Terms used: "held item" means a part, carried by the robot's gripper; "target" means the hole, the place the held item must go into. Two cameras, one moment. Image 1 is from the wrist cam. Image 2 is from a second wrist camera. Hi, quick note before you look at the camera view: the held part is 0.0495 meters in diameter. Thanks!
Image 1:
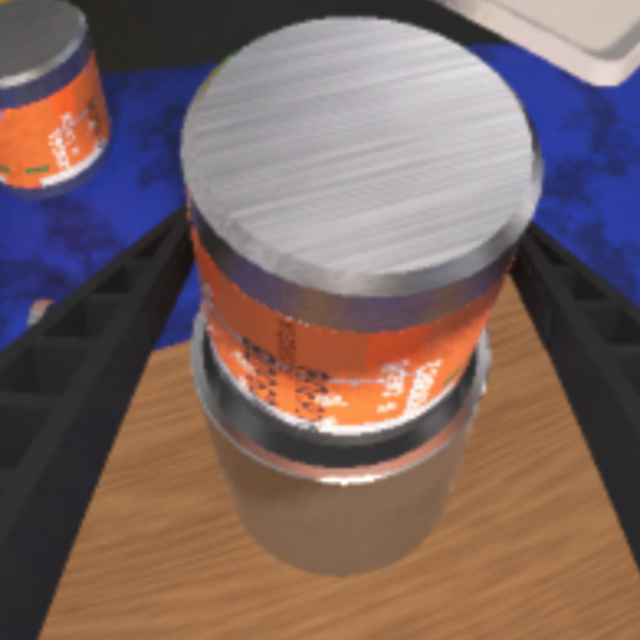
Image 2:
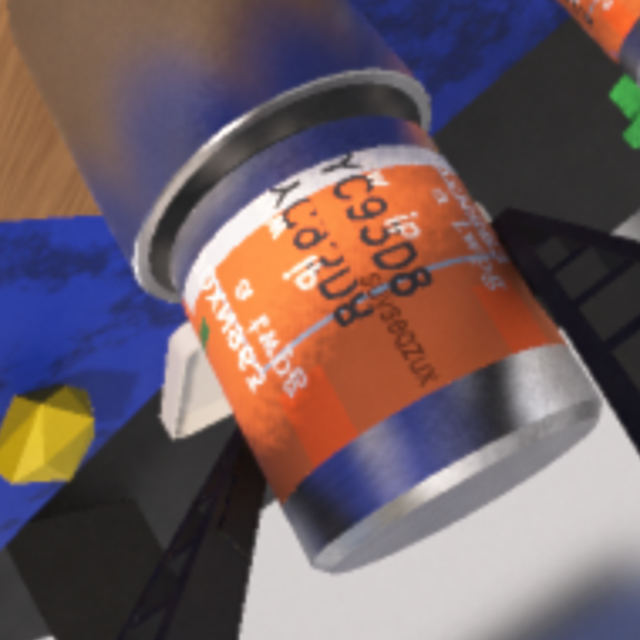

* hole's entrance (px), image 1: [340, 340]

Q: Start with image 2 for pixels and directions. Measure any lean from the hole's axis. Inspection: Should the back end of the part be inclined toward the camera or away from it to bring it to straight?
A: The back end should be inclined 4° away from the camera.

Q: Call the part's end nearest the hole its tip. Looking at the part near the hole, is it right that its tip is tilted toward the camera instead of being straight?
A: No
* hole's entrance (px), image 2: [290, 198]
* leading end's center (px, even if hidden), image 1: [340, 326]
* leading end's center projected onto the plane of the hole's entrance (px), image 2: [294, 200]
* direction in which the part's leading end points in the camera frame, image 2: [-0.48, -0.82, 0.31]
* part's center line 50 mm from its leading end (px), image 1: [362, 153]
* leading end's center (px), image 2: [302, 211]

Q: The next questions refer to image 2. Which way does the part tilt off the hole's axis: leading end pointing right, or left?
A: right

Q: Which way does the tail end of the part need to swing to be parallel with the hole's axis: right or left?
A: right
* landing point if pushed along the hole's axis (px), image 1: [339, 333]
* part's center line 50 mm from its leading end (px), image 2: [449, 470]
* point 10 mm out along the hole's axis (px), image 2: [321, 243]
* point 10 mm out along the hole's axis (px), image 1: [340, 310]
